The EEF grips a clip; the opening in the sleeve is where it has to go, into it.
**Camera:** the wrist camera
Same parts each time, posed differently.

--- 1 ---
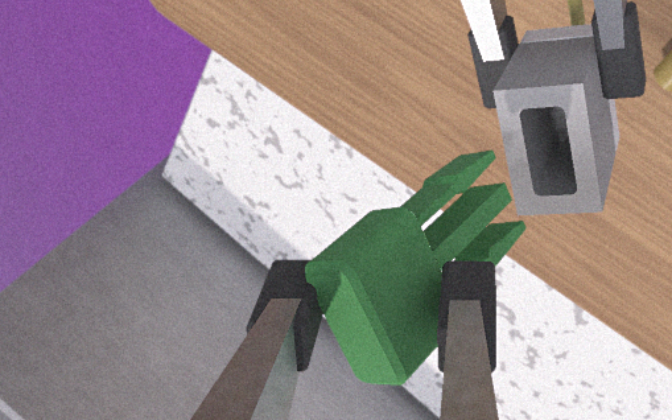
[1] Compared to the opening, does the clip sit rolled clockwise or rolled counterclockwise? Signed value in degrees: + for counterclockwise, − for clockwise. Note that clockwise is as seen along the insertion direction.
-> +14
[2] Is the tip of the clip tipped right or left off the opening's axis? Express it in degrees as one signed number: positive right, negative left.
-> +16
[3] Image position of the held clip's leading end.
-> (492, 192)
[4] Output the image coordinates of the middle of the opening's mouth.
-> (548, 152)
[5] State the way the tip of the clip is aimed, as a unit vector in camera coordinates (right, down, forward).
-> [0.53, -0.44, 0.73]

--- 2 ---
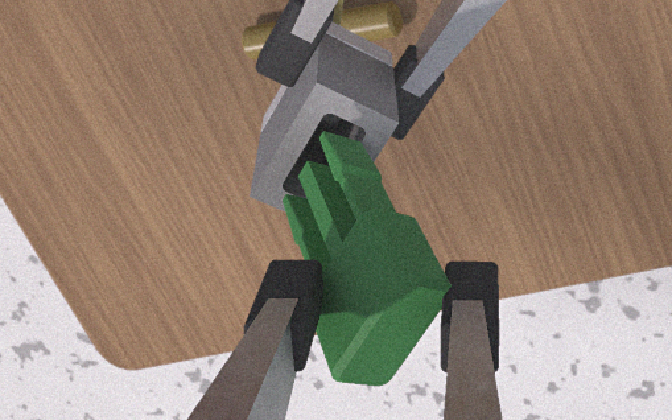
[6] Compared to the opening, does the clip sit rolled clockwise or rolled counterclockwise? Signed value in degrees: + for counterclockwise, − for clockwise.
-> 0
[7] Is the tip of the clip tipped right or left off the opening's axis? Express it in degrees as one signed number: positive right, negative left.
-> -17
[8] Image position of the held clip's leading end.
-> (321, 171)
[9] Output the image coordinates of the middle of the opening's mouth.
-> (323, 160)
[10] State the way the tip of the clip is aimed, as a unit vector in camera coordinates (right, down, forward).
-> [-0.38, -0.57, 0.73]

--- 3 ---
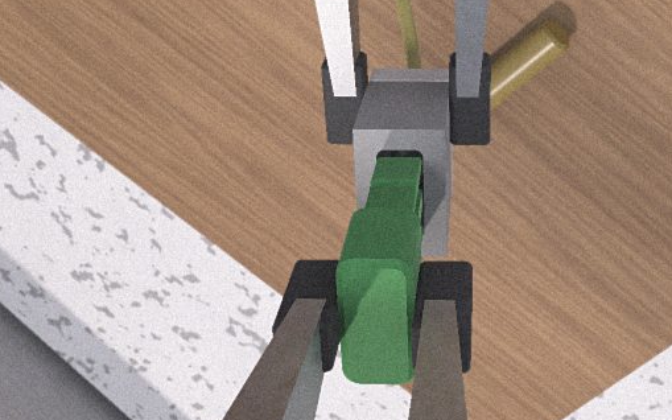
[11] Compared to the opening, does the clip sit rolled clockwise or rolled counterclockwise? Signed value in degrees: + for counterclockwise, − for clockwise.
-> 0
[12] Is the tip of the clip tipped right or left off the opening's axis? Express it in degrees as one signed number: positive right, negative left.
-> 0
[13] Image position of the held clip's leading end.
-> (400, 196)
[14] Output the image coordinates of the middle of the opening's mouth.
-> (400, 195)
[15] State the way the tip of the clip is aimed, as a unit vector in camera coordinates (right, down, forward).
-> [0.01, -0.40, 0.92]

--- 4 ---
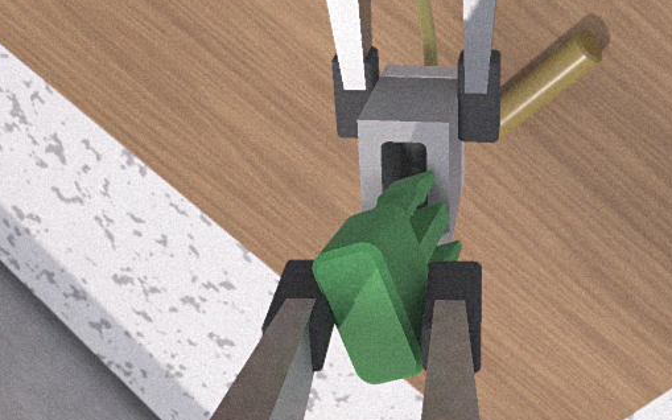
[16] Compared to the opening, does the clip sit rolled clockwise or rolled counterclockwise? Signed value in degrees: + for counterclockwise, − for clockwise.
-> +21
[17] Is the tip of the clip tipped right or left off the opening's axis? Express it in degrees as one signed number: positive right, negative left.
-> +7
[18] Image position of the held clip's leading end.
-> (428, 215)
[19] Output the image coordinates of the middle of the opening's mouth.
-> (404, 187)
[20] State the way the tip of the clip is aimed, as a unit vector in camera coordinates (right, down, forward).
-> [0.17, -0.28, 0.95]

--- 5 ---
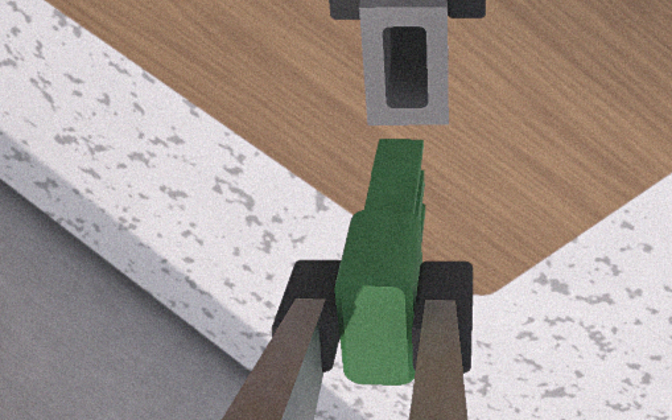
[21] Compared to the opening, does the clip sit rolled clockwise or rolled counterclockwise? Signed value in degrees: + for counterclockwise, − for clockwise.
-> 0
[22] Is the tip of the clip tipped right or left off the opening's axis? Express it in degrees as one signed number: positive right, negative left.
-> +3
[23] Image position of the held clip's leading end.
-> (402, 175)
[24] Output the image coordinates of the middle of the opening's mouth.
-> (405, 68)
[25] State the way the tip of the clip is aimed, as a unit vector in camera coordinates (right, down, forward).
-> [0.03, -0.54, 0.84]
